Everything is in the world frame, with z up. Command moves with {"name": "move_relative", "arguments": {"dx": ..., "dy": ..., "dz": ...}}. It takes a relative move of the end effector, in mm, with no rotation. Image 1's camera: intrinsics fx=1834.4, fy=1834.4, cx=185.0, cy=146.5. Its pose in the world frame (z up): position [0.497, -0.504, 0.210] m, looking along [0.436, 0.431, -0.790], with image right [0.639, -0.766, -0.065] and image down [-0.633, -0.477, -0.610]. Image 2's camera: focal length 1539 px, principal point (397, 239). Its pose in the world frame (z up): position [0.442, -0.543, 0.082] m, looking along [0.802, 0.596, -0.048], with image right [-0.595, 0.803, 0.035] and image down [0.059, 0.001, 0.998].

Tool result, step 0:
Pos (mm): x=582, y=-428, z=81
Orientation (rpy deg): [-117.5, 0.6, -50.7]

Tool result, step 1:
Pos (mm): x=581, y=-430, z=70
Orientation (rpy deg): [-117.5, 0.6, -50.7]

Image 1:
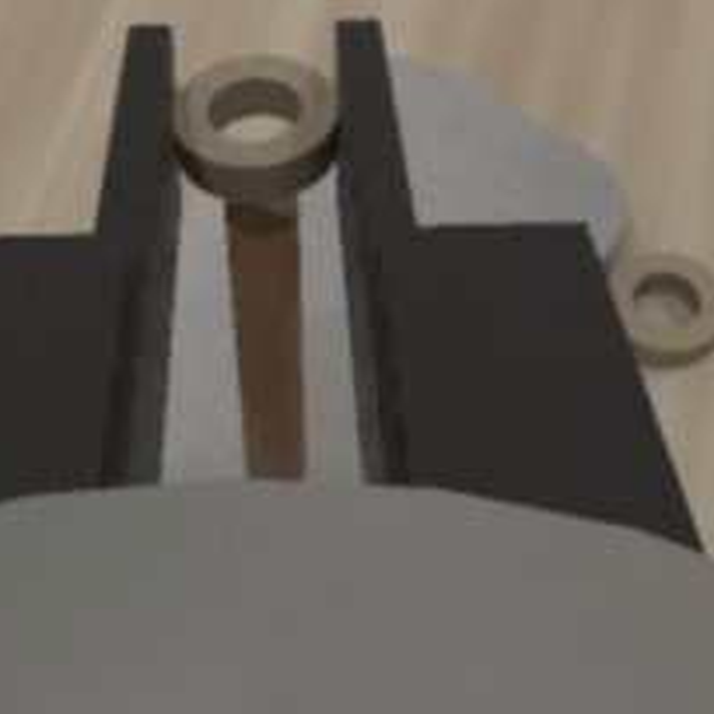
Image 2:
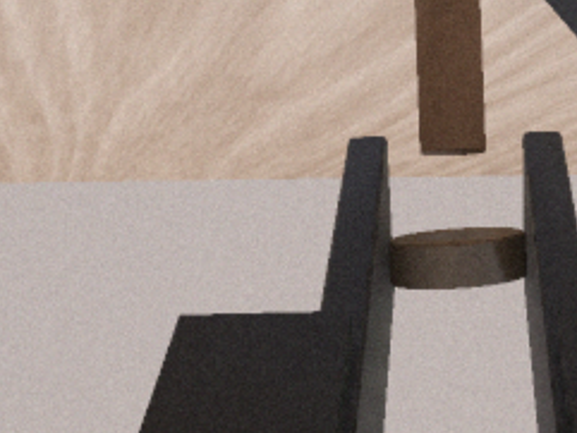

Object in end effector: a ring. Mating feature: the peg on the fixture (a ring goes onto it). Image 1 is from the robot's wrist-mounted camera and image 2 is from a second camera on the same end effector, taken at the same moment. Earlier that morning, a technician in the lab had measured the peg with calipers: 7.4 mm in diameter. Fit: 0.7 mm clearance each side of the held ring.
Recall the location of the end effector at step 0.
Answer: x=582, y=-428, z=81

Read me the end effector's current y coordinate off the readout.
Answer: -430 mm
